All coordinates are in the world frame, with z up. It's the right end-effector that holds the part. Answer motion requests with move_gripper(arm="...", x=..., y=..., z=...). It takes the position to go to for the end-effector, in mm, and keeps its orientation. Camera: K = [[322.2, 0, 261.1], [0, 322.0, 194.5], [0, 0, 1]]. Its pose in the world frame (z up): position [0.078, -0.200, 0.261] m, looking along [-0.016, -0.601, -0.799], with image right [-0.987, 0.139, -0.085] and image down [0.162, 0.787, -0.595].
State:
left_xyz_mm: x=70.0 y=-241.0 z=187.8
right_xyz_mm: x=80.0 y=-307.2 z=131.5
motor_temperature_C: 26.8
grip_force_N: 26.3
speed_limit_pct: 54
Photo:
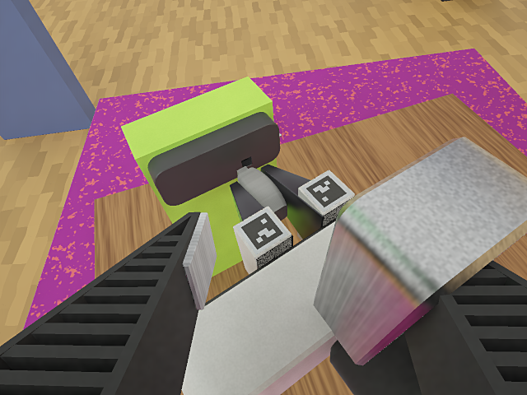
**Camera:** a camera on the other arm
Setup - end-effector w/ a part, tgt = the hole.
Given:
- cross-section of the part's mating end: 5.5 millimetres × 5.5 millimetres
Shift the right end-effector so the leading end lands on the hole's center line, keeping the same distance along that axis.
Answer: move_gripper(arm="right", x=74.2, y=-309.4, z=128.9)

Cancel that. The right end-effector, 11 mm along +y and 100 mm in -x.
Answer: move_gripper(arm="right", x=-20.0, y=-296.2, z=131.5)
